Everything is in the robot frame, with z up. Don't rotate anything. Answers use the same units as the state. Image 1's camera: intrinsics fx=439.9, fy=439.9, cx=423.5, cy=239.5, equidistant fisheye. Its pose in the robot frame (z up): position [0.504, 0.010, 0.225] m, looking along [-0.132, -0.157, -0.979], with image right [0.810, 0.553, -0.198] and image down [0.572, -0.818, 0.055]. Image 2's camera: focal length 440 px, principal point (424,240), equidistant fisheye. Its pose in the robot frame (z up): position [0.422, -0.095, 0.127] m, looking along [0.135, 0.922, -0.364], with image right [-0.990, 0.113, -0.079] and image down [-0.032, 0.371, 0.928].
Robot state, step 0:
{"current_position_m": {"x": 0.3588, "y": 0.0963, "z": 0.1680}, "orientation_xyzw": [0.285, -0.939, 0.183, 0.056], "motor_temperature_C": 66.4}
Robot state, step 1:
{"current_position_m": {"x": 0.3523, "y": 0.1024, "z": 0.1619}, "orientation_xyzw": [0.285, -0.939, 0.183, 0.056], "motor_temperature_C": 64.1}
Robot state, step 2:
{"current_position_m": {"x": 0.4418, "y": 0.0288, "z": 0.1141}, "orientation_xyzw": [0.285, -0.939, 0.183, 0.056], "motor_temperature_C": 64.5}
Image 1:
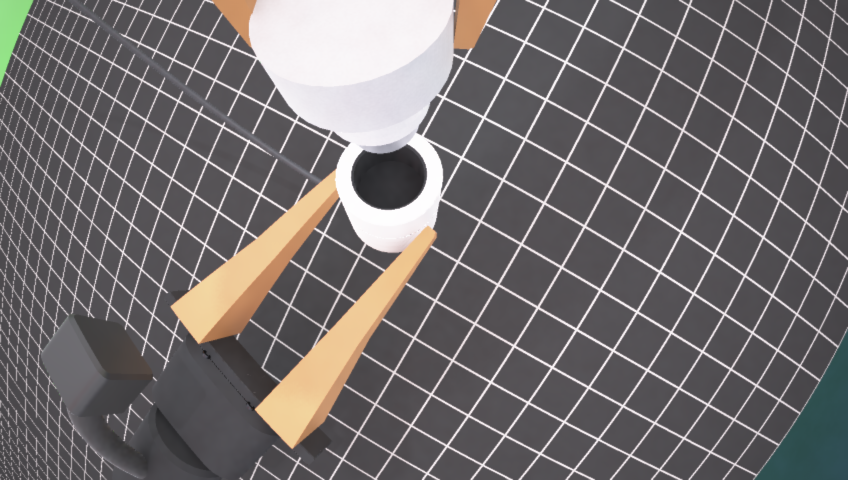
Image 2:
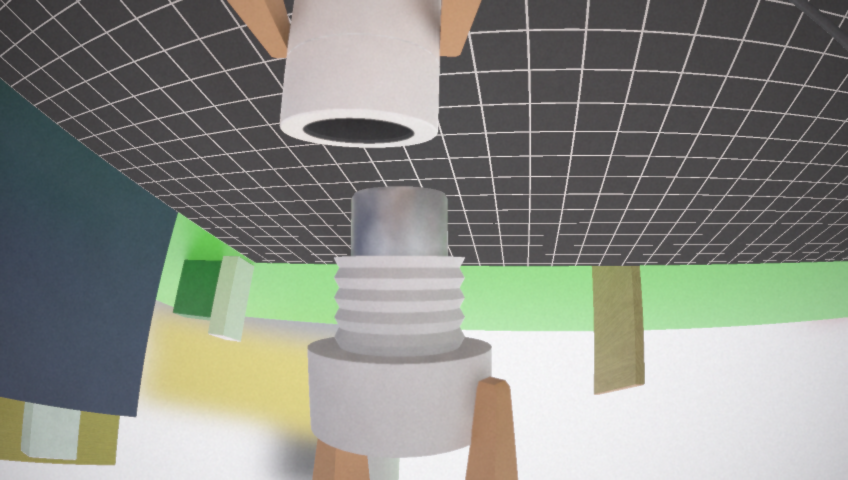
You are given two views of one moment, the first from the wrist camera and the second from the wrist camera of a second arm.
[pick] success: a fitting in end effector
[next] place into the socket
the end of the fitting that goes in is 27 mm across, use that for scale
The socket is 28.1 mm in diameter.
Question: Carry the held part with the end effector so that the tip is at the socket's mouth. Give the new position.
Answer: {"x": 0.4515, "y": 0.0130, "z": 0.1034}

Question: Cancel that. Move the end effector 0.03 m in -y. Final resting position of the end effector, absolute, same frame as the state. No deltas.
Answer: {"x": 0.4418, "y": -0.0012, "z": 0.1141}

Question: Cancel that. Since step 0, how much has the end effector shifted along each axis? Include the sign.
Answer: {"x": 0.0830, "y": -0.0675, "z": -0.0539}

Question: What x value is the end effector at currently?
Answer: 0.4418 m
